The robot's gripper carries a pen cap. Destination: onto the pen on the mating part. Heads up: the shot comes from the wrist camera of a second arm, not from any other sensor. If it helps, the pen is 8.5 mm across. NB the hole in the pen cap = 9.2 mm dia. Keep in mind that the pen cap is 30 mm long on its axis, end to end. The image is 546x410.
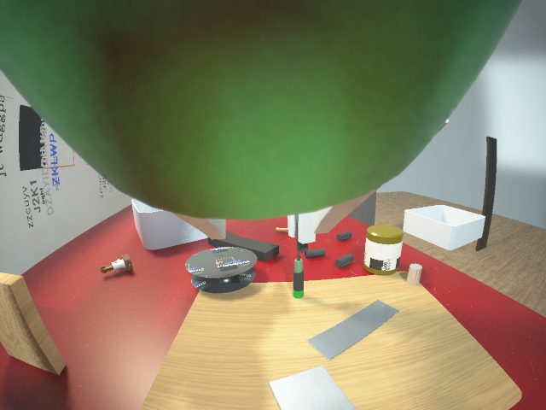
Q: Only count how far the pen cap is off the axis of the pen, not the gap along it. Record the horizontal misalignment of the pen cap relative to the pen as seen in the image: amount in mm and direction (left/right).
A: 4.0 mm right
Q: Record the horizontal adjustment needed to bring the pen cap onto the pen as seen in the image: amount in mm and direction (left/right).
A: 4.0 mm left
